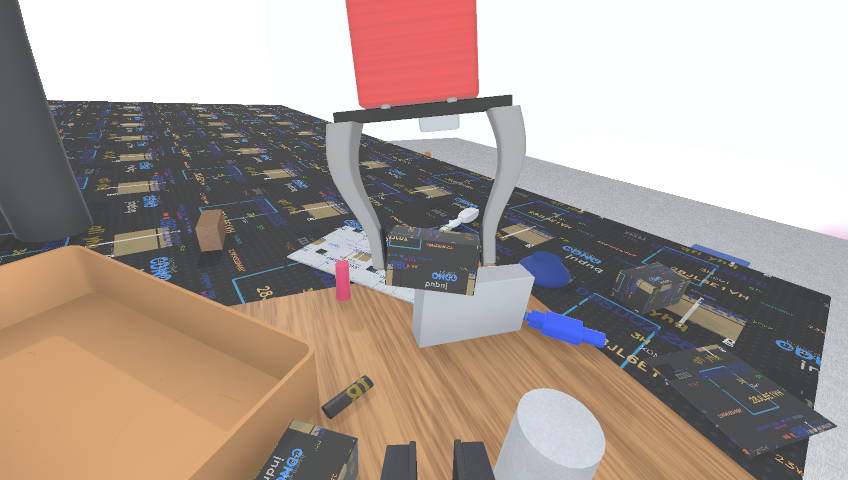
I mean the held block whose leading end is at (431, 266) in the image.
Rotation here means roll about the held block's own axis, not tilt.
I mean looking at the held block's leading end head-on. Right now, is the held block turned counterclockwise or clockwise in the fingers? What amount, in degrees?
10° clockwise

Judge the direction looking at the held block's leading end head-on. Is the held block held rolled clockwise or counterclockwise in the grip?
Clockwise
